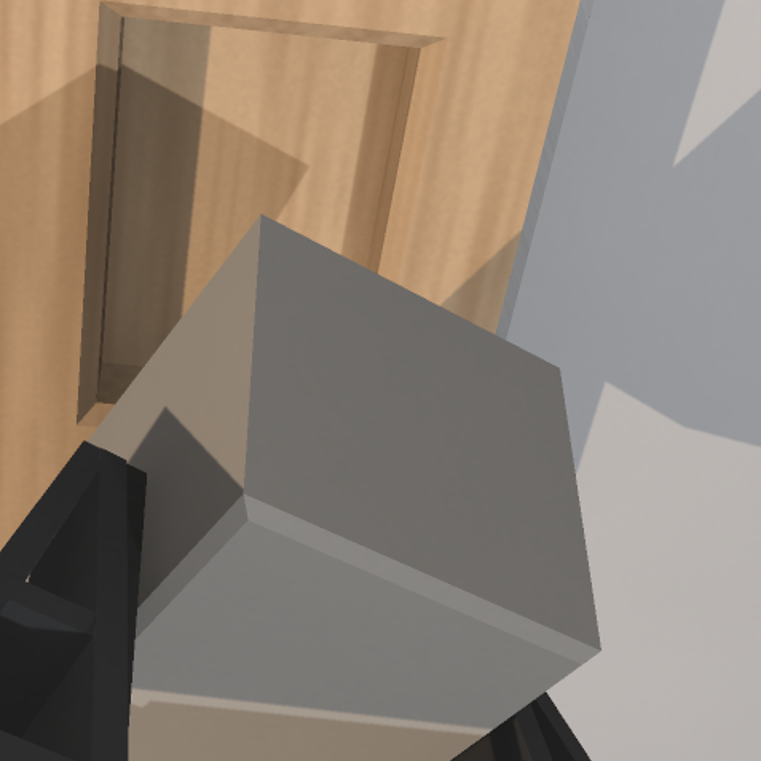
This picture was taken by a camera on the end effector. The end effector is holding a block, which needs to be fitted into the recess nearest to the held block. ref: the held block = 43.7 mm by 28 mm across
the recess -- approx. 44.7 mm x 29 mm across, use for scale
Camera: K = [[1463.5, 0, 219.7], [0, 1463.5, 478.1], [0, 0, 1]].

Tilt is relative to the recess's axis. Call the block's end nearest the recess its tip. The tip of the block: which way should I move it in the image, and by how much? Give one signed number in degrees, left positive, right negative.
3°
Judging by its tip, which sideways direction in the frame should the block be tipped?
Left
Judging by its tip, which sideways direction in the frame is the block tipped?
Right
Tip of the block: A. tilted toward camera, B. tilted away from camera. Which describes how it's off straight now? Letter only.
A
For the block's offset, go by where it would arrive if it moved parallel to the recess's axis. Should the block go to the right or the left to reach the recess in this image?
The left
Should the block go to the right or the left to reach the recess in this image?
The left
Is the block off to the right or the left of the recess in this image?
The right
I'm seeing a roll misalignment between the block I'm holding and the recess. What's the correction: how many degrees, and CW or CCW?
25° CCW
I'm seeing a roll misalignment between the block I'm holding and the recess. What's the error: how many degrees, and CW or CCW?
25° CW
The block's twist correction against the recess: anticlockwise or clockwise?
The twist correction is anticlockwise.
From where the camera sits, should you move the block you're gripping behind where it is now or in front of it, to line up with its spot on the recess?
In front
